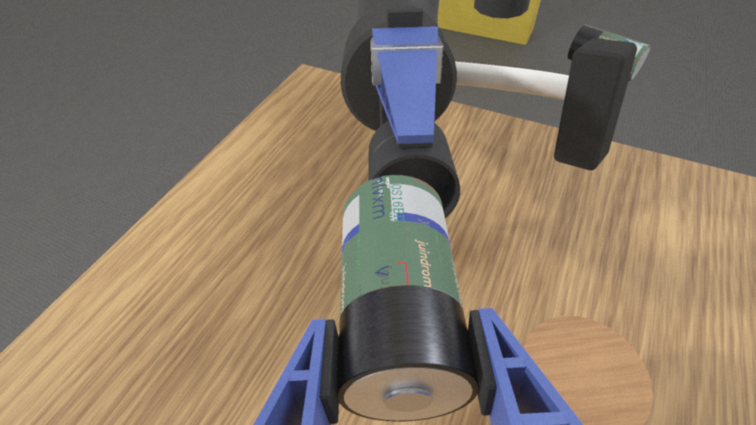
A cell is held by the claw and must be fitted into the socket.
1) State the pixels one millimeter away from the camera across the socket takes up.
2.0

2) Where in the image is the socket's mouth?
[414, 194]

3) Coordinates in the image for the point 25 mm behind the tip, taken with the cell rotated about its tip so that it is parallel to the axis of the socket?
[396, 265]

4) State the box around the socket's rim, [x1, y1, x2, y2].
[372, 158, 456, 227]

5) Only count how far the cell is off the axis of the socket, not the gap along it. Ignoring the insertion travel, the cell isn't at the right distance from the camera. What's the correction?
Move it farther from the camera.

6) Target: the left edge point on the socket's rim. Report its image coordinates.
[372, 199]

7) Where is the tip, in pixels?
[392, 212]

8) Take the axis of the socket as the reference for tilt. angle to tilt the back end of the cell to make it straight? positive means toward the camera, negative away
+7°

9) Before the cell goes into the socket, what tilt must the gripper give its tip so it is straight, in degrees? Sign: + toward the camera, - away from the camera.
-7°

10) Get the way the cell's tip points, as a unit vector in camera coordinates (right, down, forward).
[-0.03, -0.70, 0.71]

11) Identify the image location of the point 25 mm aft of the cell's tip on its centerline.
[397, 272]

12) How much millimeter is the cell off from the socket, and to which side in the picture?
8.5 mm to the left

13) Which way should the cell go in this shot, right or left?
It should go right.

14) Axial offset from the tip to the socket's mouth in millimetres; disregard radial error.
26.9 mm

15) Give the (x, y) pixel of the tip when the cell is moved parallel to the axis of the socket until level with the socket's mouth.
[389, 169]
